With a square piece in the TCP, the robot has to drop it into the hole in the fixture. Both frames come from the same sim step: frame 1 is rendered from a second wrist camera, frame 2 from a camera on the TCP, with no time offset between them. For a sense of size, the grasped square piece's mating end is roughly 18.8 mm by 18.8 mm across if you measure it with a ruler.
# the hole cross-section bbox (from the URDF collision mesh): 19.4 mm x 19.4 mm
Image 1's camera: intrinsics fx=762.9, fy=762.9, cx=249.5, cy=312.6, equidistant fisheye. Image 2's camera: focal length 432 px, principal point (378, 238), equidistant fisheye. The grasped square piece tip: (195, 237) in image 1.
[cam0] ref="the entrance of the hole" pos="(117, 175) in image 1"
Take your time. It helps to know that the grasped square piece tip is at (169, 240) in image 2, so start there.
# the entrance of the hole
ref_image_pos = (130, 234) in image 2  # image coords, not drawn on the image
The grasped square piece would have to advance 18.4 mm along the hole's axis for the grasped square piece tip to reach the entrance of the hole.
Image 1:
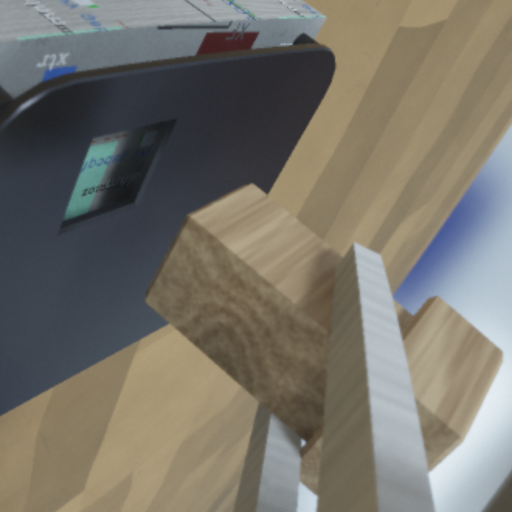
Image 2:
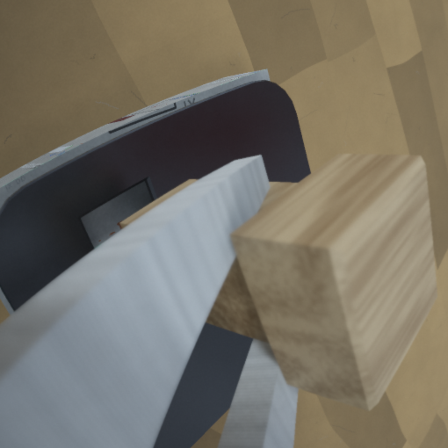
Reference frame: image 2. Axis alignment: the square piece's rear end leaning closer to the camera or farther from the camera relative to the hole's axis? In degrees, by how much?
5 degrees farther
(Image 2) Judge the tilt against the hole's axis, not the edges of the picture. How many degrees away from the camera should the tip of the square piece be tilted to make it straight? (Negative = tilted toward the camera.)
5°
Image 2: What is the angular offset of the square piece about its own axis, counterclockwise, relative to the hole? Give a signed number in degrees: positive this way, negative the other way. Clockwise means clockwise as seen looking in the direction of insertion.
0
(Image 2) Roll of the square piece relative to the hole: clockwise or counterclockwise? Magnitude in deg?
0 degrees
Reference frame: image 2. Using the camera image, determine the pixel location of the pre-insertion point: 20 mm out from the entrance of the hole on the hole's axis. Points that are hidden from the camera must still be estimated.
(172, 246)
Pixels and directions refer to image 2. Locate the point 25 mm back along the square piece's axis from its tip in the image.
(257, 256)
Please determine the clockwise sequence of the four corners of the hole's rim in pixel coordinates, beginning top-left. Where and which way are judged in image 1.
(95, 140), (173, 121), (136, 205), (61, 231)
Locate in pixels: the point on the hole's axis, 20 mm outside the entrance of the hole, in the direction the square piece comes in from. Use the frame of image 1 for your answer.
(197, 248)
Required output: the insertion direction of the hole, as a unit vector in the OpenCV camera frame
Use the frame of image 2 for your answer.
[-0.85, -0.13, 0.51]
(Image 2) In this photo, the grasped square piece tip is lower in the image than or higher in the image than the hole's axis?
higher
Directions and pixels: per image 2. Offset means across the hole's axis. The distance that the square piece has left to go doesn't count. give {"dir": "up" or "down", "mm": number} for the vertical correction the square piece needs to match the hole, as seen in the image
{"dir": "down", "mm": 1.1}
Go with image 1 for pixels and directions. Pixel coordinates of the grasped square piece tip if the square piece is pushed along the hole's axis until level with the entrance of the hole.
(121, 171)
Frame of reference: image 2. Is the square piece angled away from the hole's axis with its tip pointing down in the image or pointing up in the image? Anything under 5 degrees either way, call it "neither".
neither
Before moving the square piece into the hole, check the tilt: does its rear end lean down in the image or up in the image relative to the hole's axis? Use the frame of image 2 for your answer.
up
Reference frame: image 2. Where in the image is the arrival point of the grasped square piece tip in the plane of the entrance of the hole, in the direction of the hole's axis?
(131, 230)
